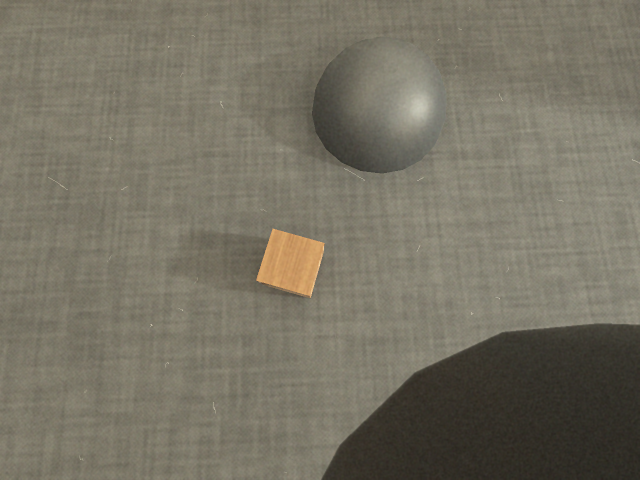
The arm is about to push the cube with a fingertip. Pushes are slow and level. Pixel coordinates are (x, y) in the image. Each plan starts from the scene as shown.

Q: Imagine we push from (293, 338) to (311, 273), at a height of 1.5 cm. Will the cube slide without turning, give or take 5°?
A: No.

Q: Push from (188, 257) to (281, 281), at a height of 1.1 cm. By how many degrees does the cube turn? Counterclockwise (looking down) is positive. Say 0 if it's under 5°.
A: 20

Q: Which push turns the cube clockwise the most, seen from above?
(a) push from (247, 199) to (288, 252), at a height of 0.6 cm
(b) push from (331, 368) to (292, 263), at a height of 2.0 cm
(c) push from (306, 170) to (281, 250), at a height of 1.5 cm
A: (a)
